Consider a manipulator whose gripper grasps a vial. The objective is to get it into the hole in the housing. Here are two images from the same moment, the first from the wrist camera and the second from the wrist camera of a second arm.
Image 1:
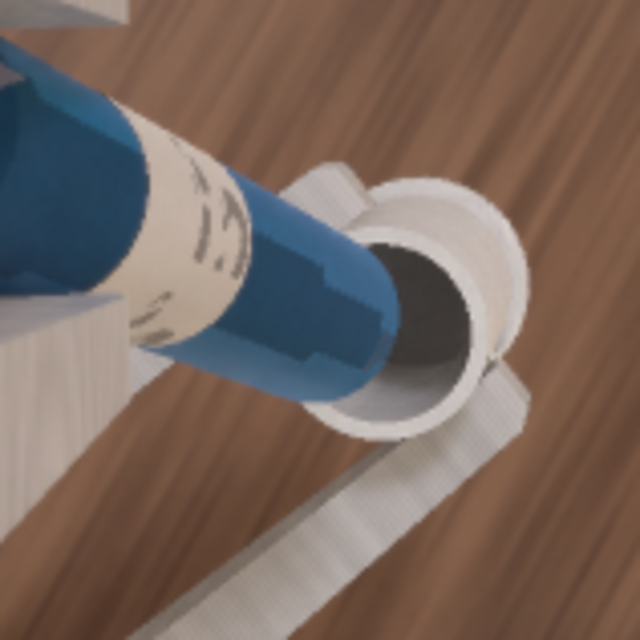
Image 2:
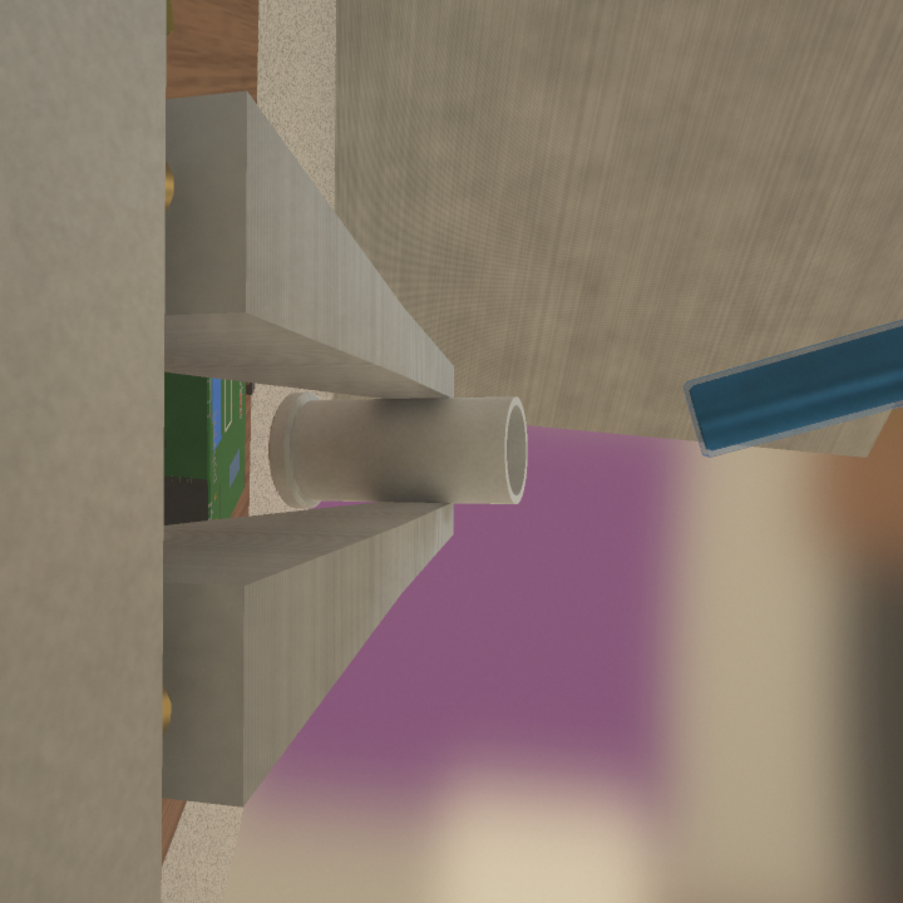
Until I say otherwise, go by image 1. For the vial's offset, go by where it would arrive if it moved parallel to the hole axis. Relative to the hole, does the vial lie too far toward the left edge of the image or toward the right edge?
It lies too far toward the left edge.
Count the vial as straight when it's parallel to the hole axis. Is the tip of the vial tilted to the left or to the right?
The tip is tilted to the right.
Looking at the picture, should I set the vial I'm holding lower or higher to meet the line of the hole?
lower
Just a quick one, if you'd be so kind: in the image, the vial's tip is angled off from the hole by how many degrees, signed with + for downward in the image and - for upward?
+13.1°
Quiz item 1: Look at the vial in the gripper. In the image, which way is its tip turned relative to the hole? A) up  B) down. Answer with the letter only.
B
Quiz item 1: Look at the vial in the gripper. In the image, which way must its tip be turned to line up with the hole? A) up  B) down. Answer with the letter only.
A
